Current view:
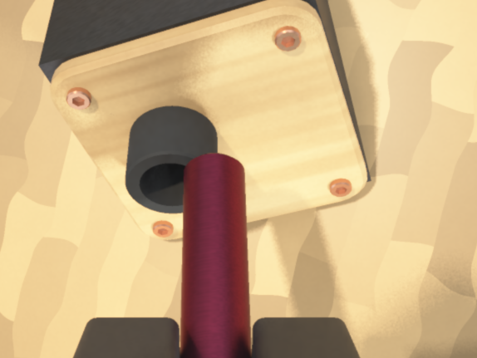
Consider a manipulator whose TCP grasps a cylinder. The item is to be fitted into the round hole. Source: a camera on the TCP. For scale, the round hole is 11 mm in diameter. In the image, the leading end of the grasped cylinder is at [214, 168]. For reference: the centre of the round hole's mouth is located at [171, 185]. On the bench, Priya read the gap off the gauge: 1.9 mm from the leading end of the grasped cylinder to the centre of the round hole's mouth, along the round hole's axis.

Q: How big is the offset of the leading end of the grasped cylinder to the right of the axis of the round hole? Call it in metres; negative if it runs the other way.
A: 0.0072

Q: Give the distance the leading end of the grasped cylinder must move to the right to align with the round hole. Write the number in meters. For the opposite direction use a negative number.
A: -0.0072

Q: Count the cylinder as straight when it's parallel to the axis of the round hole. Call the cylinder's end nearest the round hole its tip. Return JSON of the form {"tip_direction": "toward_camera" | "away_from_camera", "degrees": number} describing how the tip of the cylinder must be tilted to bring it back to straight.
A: {"tip_direction": "away_from_camera", "degrees": 5.6}

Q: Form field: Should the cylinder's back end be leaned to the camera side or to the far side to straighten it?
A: The back end should be leaned 5.6° to the camera side.

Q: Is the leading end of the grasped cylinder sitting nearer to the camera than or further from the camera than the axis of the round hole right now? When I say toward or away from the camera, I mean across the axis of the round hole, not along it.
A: nearer

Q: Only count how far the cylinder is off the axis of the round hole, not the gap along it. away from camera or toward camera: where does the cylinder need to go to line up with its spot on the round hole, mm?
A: away from camera, 6.5 mm

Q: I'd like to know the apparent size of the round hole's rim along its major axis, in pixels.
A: 64

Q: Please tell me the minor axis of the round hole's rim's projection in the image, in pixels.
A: 43

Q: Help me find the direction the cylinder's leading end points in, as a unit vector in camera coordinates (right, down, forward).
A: [0.00, -0.79, 0.61]

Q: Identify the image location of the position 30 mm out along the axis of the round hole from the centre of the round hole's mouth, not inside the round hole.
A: [164, 338]

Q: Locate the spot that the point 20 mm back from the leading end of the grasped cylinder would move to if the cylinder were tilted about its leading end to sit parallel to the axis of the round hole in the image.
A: [215, 267]

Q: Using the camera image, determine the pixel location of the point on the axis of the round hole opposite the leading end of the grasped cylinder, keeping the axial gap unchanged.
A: [171, 193]

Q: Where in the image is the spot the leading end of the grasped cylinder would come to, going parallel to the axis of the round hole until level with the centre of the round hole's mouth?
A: [214, 159]
